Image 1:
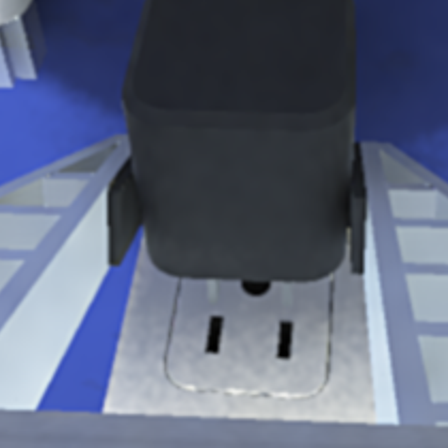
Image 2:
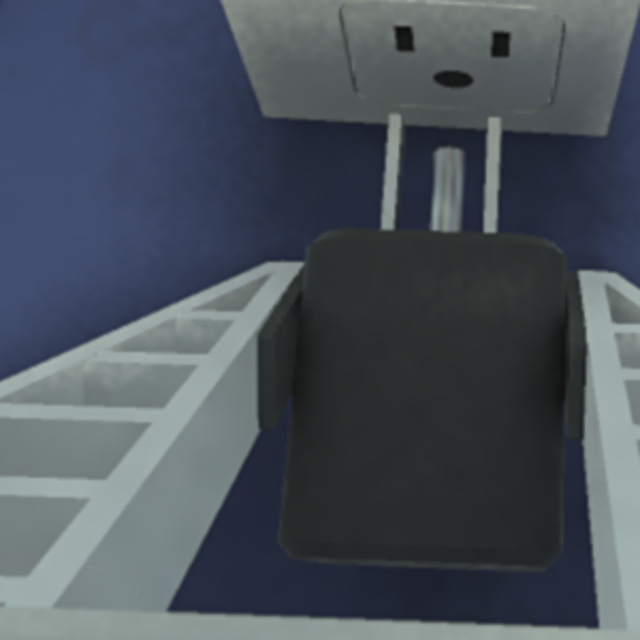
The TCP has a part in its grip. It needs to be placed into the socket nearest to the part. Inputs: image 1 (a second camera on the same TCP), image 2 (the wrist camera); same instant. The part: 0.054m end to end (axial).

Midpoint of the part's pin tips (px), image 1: (253, 265)
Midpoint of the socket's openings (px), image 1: (252, 311)
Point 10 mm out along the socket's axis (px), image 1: (252, 281)
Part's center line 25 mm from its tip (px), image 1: (249, 173)
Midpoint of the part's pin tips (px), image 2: (448, 136)
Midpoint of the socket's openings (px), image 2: (453, 59)
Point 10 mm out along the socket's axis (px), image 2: (447, 126)
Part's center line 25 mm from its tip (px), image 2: (438, 319)
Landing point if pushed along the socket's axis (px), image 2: (453, 71)
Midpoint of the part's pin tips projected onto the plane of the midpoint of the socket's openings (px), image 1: (254, 294)
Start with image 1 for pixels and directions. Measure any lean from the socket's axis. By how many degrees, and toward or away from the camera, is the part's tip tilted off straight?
3.1 degrees, toward the camera.
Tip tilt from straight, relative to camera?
3.1° toward the camera.
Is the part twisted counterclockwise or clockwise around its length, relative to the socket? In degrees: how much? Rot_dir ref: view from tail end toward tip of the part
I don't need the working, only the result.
2.0° counterclockwise
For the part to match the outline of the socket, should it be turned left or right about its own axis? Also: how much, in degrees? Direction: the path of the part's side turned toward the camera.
2.0° left
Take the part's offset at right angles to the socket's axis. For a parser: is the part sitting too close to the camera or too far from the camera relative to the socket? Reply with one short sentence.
It is too far from the camera.
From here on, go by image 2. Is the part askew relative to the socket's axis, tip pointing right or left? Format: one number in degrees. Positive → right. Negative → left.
-1.1
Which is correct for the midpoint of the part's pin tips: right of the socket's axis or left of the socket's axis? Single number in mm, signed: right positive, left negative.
0.2
